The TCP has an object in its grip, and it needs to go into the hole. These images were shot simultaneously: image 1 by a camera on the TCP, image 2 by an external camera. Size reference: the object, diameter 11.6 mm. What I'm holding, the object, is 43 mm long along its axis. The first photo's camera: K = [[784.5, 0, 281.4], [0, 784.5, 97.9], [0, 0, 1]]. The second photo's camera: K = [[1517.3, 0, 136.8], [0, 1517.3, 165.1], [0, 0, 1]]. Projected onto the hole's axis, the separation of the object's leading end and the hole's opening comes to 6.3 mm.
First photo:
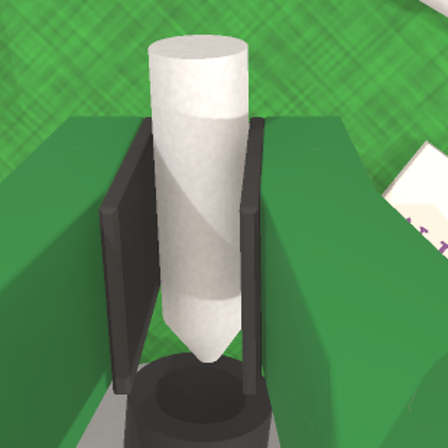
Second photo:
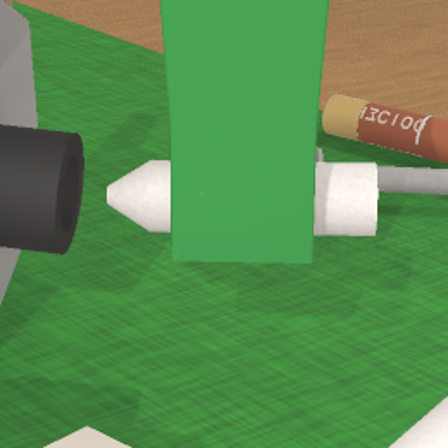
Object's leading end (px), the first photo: (208, 355)
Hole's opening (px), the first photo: (201, 393)
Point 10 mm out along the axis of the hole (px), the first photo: (207, 327)
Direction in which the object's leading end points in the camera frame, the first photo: [0.00, 0.95, 0.31]
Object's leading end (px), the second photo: (107, 195)
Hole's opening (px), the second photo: (70, 193)
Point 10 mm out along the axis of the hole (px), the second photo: (130, 201)
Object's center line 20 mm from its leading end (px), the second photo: (232, 197)
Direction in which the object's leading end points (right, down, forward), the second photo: [-1.00, -0.02, 0.08]
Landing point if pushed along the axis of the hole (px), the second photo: (69, 190)
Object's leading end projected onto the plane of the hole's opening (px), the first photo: (204, 397)
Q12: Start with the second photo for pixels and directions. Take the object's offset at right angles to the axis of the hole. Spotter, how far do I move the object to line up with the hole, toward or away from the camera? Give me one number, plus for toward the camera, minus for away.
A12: -0.8 mm
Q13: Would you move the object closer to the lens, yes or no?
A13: No
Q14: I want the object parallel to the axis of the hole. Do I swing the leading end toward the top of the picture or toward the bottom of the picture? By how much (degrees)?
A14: Up, 6°
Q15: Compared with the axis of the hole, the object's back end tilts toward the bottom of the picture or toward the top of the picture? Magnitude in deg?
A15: Up, 6°
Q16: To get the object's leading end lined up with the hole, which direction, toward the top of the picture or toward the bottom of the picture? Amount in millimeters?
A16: Down, 0.5 mm
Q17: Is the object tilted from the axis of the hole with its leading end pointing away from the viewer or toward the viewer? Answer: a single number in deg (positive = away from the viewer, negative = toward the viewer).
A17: -5
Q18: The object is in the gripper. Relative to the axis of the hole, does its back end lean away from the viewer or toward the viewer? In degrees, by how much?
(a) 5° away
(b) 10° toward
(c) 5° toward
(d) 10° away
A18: a
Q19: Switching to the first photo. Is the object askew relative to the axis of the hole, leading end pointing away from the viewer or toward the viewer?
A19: Away
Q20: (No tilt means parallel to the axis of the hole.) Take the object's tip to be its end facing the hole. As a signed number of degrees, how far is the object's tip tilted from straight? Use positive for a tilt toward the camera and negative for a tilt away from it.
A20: -4°
